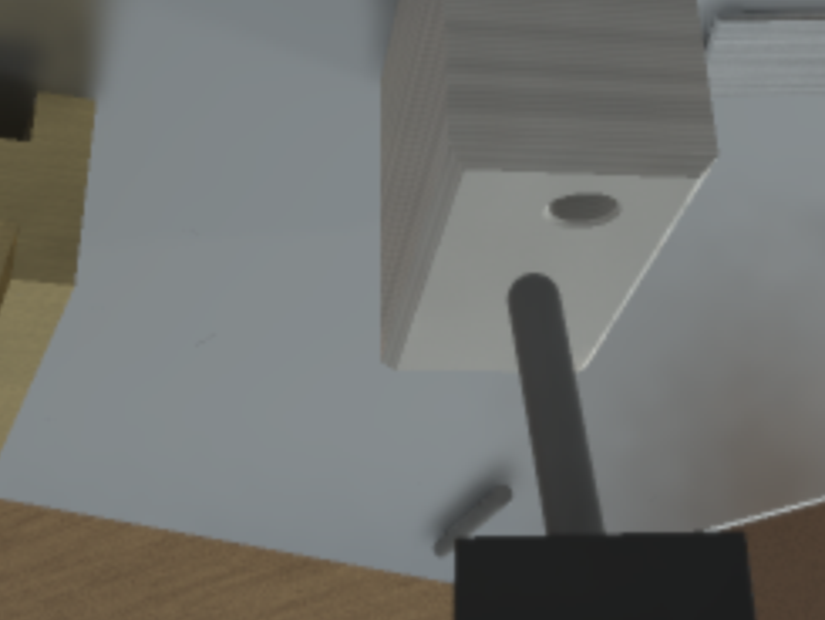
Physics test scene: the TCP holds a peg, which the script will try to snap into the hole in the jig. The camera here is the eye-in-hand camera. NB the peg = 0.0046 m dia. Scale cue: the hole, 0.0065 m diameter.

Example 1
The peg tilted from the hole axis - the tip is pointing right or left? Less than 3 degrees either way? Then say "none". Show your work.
Tip at [529, 276]
20 mm back along its center line: [570, 504]
If it were straight, that would be at [543, 510]
The difference has a component of 27.1 px right
At about 12.57 px/mm, that's 27.1 / 12.57 = 2.2 mm
Its tail end leans asin(2.2 / 20) = 6° that way, so its tip points left
Answer: Left
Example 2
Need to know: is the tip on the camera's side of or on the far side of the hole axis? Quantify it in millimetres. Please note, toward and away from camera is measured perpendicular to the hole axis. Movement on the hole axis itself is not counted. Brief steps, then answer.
Tip at [529, 276], hole at [582, 211]
Gap along the axis ≈ 9.4 mm
Pushed straight in, it lands at [523, 179]
Its miss has a component of 36.1 px towards the camera
Scale that way ≈ 4.78 px/mm
Offset = 36.1 / 4.78 = 7.6 mm
Answer: Camera's side, 7.6 mm
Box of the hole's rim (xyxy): [548, 195, 616, 225]
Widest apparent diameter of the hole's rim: 68 px
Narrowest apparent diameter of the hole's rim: 29 px
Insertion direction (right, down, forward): [-0.07, -0.83, 0.55]
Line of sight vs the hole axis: 65 degrees
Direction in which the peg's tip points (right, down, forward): [-0.18, -0.80, 0.57]
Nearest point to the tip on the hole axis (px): [590, 304]
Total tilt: 6 degrees
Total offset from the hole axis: 9.2 mm
